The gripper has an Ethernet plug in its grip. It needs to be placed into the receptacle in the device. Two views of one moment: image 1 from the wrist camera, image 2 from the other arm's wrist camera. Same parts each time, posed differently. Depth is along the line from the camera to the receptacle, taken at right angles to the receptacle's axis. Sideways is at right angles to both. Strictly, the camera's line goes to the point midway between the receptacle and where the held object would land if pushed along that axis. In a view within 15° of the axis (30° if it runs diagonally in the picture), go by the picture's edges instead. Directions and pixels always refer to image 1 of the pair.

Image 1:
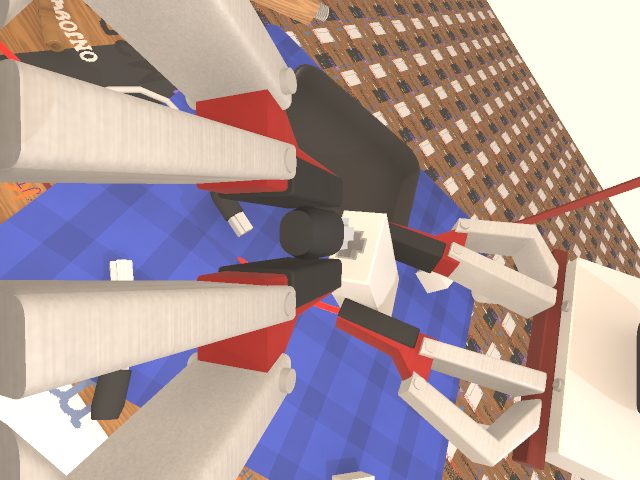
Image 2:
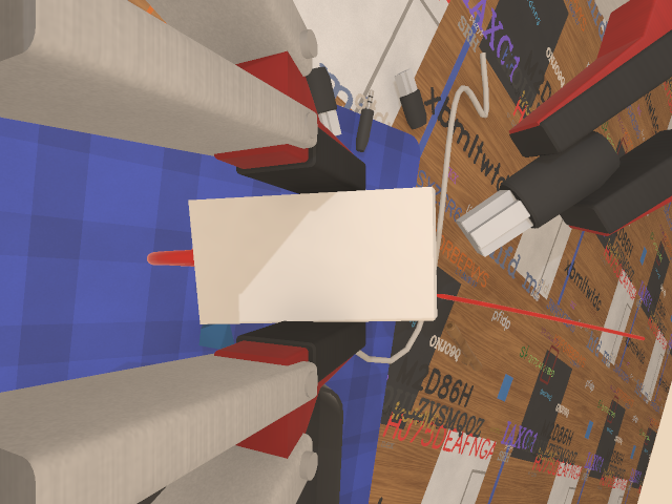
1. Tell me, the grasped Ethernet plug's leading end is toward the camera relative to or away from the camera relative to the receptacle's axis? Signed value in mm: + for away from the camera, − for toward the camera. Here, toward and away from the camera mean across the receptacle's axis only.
-1
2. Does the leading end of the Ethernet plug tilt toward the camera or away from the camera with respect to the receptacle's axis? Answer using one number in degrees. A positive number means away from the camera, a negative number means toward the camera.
+30
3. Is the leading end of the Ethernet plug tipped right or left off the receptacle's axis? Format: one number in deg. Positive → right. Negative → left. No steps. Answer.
+16
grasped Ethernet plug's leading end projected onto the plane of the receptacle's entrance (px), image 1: (346, 248)
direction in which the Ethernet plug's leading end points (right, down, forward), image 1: [0.37, -0.03, 0.93]

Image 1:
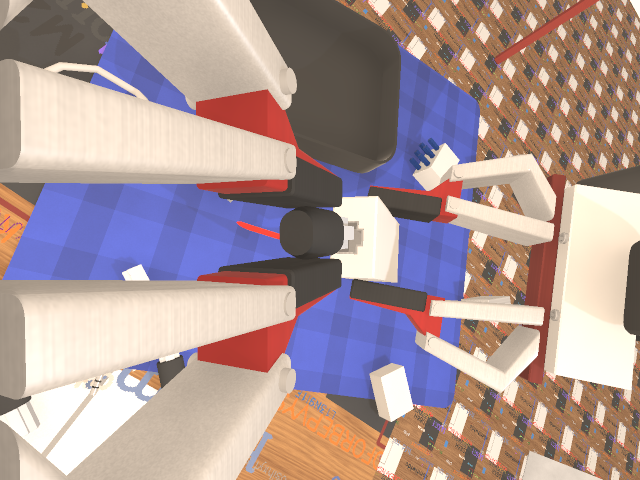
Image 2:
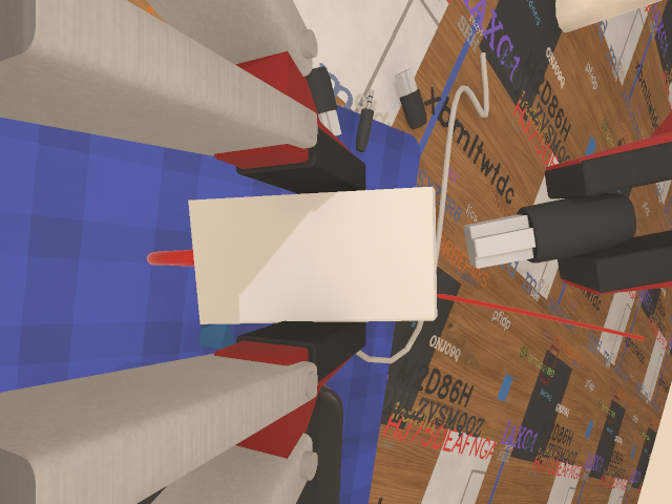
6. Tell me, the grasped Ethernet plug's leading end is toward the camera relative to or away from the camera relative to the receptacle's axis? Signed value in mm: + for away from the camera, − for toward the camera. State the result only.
0
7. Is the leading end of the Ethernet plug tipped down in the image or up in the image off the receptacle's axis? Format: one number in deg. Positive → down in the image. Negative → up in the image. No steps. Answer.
-8
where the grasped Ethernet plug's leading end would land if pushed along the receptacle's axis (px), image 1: (348, 237)
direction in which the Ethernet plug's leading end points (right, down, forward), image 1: [0.37, -0.03, 0.93]

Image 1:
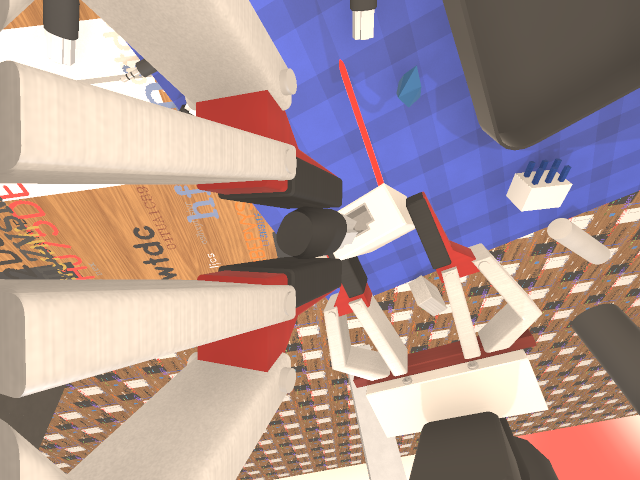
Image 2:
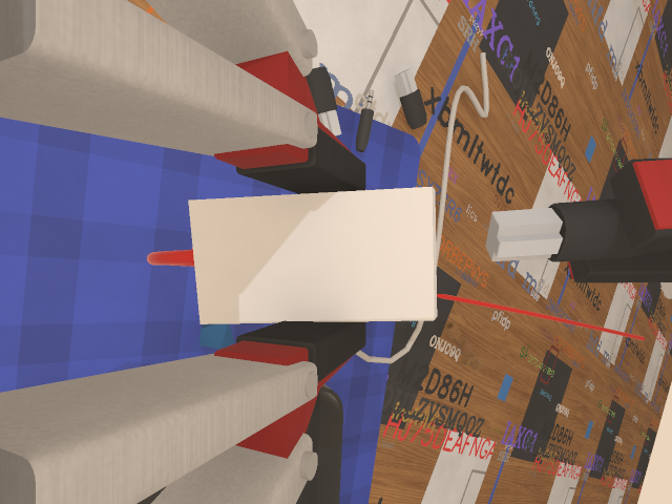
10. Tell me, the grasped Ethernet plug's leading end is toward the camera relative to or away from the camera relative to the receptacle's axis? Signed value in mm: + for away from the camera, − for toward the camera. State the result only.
0
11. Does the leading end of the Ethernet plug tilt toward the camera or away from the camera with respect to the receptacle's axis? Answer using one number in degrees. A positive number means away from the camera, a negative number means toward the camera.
-1
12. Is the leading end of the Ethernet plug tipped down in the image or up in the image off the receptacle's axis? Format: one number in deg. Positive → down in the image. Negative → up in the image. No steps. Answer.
-1
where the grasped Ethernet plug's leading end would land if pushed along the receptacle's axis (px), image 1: (354, 230)
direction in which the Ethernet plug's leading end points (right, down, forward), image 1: [0.41, -0.05, 0.91]
